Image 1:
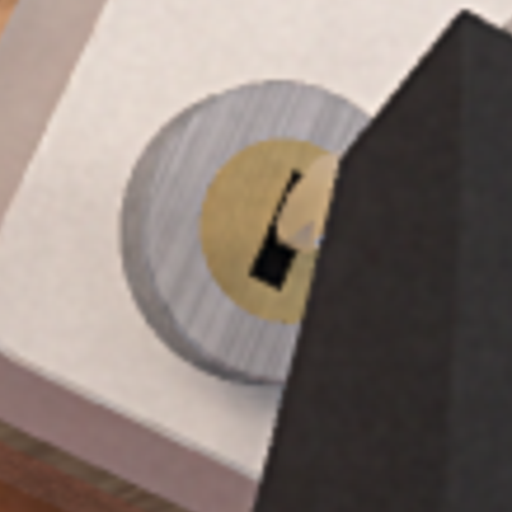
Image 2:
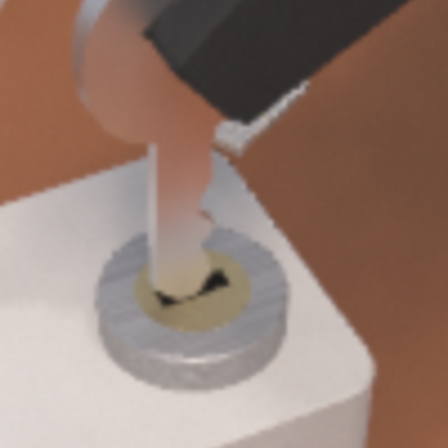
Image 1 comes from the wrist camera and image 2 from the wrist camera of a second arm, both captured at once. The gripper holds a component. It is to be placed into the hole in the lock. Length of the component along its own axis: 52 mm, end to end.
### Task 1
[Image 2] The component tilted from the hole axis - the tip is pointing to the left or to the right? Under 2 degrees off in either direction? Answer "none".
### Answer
none
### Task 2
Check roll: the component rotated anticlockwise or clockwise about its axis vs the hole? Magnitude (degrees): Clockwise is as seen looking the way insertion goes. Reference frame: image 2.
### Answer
0.0 degrees
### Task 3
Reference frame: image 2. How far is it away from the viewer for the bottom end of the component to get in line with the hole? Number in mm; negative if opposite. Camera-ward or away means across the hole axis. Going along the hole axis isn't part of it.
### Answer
0.5
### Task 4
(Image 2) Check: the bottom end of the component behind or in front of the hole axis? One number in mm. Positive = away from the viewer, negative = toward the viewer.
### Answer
-0.5
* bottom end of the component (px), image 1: [293, 216]
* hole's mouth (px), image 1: [287, 230]
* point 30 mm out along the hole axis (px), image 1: [452, 194]
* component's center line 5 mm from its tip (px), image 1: [317, 210]
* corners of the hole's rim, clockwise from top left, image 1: [293, 168], [326, 186], [280, 292], [247, 275]
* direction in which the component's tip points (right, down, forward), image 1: [-0.36, 0.15, 0.92]
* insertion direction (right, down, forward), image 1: [-0.36, 0.15, 0.92]
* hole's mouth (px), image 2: [192, 288]
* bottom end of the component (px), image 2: [184, 291]
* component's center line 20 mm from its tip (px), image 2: [185, 167]
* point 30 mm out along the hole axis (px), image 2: [195, 96]
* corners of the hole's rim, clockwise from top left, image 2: [153, 292], [220, 269], [231, 284], [164, 308]
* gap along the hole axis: 0.2 mm
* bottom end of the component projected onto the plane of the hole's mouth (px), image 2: [184, 291]
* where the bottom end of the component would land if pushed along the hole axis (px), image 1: [292, 216]
